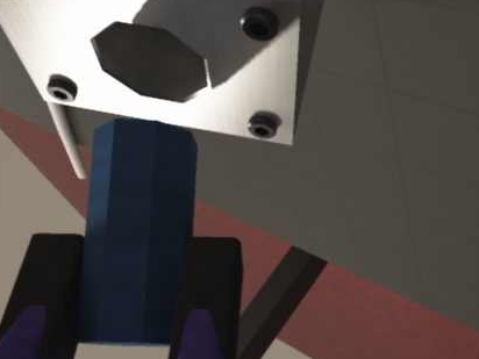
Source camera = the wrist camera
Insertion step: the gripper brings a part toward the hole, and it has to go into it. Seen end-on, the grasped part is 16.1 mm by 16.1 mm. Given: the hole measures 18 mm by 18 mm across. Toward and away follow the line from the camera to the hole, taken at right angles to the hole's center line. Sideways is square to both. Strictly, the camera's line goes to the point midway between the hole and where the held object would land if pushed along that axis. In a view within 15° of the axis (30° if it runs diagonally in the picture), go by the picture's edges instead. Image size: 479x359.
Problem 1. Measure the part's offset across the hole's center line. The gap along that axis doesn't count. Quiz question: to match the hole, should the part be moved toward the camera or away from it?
Toward it
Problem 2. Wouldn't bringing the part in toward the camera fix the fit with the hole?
Yes
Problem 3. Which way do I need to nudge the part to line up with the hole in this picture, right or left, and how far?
Left, 2.9 mm
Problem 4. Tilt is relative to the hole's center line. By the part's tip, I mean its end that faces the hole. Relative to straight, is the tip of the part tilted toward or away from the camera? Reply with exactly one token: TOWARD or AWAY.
TOWARD
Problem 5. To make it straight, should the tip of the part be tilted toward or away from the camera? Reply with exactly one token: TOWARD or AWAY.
AWAY
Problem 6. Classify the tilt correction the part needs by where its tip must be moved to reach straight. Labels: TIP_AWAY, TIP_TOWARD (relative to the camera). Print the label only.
TIP_AWAY
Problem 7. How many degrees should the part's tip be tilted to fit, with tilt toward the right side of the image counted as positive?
13°
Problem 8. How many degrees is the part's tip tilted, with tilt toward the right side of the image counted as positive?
-13°
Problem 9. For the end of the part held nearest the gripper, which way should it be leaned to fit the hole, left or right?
left
